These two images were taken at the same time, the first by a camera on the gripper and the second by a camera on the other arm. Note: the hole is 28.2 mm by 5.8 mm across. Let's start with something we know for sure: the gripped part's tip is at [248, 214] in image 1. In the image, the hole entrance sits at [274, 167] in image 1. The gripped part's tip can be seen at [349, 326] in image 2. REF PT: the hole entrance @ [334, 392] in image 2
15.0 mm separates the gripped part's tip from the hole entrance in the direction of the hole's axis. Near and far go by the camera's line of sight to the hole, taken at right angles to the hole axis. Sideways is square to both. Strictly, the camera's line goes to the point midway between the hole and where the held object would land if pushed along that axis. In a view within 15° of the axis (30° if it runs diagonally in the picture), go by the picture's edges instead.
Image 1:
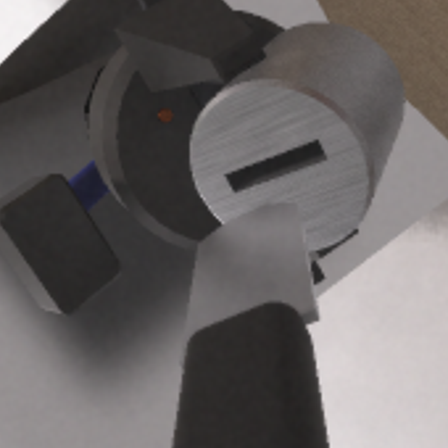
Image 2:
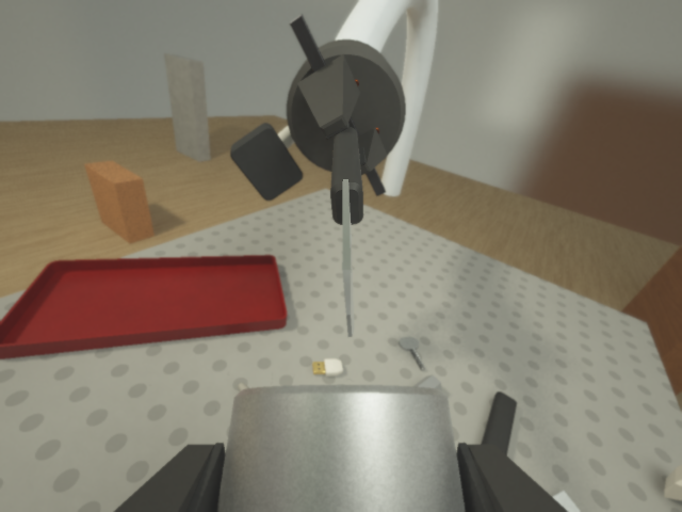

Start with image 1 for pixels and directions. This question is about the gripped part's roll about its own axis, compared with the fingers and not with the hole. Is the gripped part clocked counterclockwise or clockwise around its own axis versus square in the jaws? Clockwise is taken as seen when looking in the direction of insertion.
Counterclockwise
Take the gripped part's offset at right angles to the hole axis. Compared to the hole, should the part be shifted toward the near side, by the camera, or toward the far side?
Toward the near side, 5 mm.
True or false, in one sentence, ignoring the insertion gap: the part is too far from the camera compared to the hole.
True, it is too far from the camera.
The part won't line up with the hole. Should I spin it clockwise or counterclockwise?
Spin it 4° counterclockwise.
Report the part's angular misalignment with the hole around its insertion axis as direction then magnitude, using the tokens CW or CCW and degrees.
CW 4
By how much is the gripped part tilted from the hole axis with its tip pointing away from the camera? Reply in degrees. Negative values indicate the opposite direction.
18
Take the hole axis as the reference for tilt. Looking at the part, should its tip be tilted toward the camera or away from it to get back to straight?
toward
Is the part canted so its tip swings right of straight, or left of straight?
Left
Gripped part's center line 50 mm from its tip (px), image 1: [249, 319]
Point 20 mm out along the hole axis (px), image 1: [248, 206]
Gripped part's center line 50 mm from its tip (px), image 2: [347, 217]
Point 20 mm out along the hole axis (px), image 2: [334, 312]
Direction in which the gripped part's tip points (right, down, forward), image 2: [-0.01, 0.65, -0.76]
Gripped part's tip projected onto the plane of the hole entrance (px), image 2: [350, 391]
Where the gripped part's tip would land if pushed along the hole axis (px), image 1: [267, 184]
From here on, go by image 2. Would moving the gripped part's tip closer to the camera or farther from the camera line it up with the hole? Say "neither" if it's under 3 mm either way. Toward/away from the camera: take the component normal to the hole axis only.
Farther
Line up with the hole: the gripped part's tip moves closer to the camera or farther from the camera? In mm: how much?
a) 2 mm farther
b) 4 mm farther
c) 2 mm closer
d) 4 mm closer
b
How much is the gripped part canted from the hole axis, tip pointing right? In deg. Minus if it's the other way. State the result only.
0
